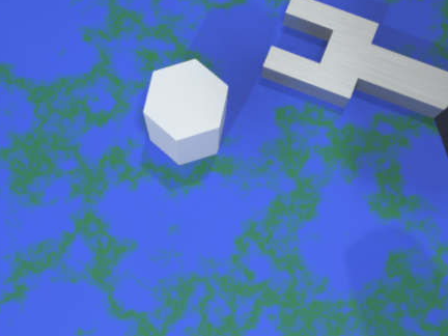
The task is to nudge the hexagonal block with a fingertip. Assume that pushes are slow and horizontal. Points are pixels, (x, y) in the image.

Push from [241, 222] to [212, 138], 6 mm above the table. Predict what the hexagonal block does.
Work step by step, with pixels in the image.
In the image, it goes mostly up.
The center of mass is at [186, 114]. Projected to the push's height, it's at [187, 123].
The push's line passes right of the center of mass.
Pushing up, right of the center of mass, turns it counterclockwise.
Answer: It slides, and turns counterclockwise by about 35° (seen from above).
